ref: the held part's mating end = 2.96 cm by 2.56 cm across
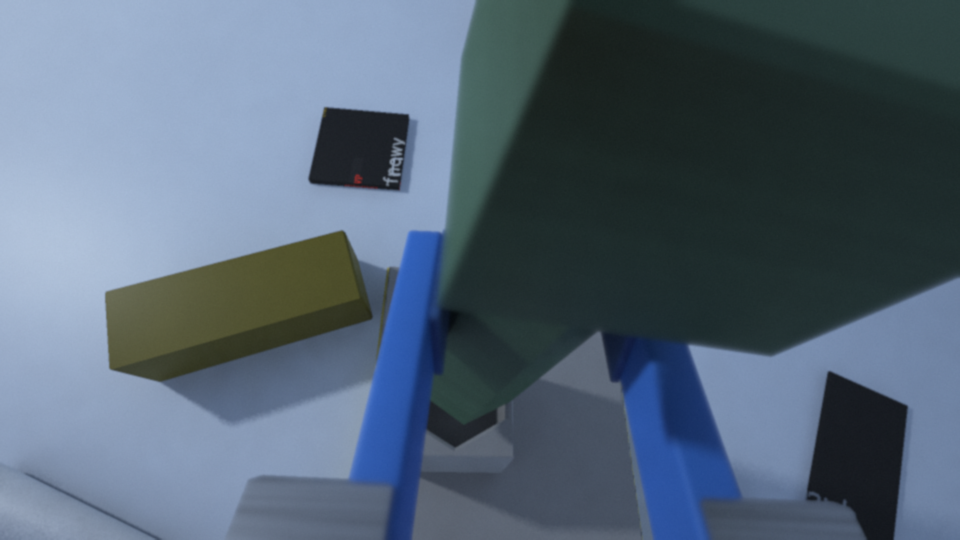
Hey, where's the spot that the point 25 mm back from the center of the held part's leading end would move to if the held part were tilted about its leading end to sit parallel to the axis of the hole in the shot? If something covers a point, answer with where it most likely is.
(469, 339)

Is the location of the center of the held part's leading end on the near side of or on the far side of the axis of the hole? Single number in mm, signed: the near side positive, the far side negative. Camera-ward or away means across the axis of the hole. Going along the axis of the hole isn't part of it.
-1.5

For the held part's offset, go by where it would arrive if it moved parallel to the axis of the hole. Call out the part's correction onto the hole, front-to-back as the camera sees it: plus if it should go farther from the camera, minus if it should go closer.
-1.5 mm

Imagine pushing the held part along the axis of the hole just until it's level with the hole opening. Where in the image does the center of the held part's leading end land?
(464, 384)

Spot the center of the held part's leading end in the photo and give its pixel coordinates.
(465, 371)

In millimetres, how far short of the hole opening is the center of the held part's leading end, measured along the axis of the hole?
13.3 mm

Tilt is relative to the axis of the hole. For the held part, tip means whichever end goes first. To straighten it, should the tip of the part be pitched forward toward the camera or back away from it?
The tip should be pitched back away from the camera.

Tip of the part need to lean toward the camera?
No

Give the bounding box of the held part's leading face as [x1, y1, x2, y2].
[422, 329, 505, 417]

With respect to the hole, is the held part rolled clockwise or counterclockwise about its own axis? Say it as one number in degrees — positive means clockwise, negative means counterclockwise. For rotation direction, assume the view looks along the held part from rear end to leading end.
2

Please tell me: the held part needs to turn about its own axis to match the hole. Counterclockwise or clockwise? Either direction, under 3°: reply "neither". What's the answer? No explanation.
neither

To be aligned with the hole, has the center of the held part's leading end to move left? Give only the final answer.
Yes

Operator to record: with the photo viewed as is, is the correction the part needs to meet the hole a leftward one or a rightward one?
Leftward

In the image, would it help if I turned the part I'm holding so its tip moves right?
Yes

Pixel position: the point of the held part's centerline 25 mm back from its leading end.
(489, 339)

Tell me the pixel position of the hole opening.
(457, 388)
